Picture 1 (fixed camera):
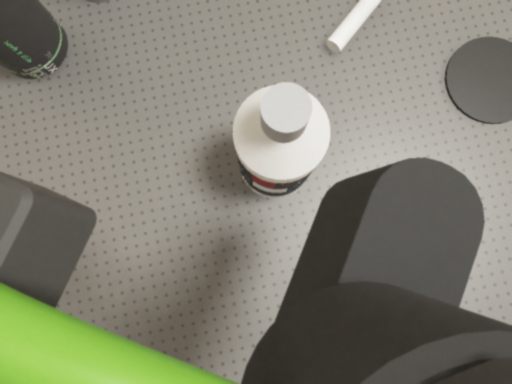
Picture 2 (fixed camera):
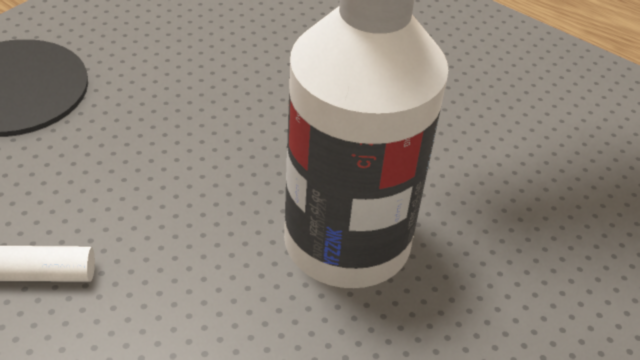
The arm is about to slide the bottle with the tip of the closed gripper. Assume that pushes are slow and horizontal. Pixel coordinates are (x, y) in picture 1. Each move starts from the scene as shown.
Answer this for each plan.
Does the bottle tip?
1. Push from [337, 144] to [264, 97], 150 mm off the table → Yes
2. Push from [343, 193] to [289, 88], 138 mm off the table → Yes
